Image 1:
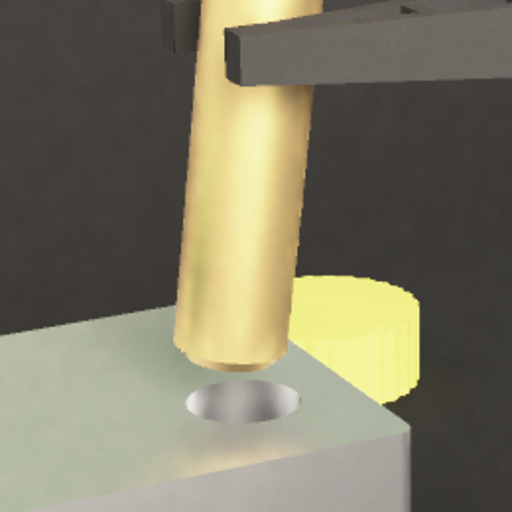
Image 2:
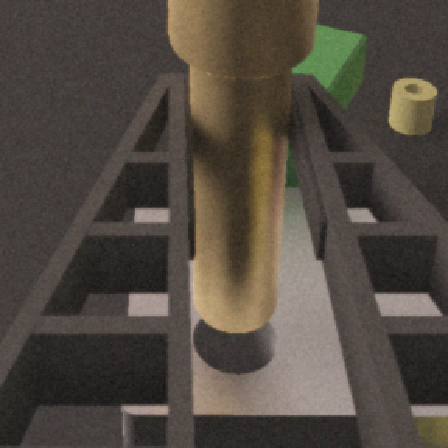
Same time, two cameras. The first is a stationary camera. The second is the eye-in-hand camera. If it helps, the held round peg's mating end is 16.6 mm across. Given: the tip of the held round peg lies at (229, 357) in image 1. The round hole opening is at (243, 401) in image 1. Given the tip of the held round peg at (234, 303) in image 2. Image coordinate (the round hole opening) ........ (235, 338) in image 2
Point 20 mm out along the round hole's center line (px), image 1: (239, 271)
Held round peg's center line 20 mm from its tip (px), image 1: (241, 224)
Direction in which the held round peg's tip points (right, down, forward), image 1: [-0.10, 0.92, 0.37]
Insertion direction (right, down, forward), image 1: [0.02, 0.92, 0.40]
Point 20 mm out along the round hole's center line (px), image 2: (238, 261)
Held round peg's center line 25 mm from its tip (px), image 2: (237, 212)
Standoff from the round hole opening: 7.3 mm
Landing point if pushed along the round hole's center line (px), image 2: (233, 330)
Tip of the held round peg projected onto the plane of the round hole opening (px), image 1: (230, 404)

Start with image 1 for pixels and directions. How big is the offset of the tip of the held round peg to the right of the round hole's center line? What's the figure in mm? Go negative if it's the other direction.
-1.9

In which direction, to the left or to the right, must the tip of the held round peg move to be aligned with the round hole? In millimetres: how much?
Right, 1.9 mm

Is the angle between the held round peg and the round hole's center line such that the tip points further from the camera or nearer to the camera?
Nearer

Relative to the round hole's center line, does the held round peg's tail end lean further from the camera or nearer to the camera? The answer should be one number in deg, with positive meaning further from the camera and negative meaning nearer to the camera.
2

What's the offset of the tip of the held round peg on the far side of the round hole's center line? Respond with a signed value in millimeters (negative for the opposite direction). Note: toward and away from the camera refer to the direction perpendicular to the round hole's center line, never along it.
-1.0

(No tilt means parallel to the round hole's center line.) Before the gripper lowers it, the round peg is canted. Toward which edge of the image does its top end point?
Right

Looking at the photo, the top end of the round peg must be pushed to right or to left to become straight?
left

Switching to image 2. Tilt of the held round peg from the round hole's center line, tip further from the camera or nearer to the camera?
Further

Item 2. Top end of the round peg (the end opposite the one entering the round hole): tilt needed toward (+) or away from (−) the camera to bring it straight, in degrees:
-7°
